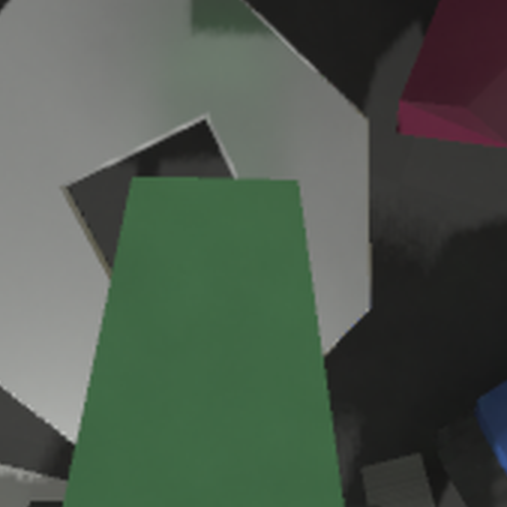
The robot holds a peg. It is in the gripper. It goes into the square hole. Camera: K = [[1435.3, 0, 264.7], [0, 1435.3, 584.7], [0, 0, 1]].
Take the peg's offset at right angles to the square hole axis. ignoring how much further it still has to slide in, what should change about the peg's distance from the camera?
make it farther

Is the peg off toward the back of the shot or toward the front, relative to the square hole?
Toward the front

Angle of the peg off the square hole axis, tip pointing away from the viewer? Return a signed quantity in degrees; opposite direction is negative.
-1

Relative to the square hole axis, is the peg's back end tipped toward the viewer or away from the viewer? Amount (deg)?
1° away

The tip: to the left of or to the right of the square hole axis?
Right

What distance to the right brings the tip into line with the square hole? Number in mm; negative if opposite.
-8.8

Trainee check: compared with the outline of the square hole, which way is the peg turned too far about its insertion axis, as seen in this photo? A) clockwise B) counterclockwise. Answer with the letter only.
A

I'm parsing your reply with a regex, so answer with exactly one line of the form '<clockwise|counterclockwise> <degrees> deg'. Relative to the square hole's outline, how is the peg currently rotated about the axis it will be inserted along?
clockwise 27 deg

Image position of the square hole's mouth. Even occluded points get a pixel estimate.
(170, 224)

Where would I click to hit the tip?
(214, 256)

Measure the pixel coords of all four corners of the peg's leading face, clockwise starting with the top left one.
(140, 181), (290, 184), (285, 327), (142, 324)

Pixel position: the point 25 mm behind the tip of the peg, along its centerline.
(213, 307)

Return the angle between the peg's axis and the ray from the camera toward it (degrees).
19

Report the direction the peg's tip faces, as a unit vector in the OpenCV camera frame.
[-0.02, -0.52, 0.85]

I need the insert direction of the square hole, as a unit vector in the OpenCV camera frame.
[-0.02, -0.50, 0.86]

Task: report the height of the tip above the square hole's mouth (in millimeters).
40.3

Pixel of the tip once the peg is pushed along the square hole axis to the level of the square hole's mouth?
(216, 195)

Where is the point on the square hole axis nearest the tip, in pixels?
(162, 289)
